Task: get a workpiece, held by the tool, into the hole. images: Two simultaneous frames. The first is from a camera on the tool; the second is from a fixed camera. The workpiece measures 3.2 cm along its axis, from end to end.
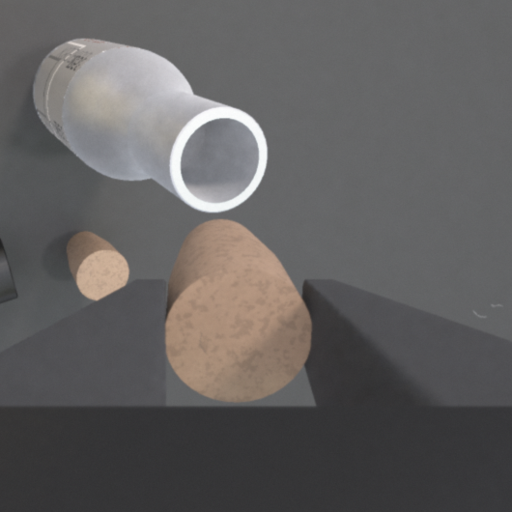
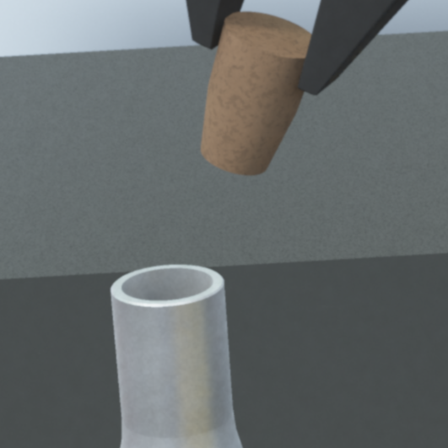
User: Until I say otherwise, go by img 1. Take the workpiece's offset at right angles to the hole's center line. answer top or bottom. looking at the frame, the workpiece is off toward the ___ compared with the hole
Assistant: bottom

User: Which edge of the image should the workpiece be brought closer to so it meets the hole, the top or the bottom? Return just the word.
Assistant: top

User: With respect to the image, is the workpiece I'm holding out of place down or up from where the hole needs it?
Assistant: down

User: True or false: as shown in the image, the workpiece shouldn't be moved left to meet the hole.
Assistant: True

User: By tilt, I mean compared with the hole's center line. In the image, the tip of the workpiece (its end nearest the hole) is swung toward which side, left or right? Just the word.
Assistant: right

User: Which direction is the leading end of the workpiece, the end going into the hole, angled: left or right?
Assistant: right
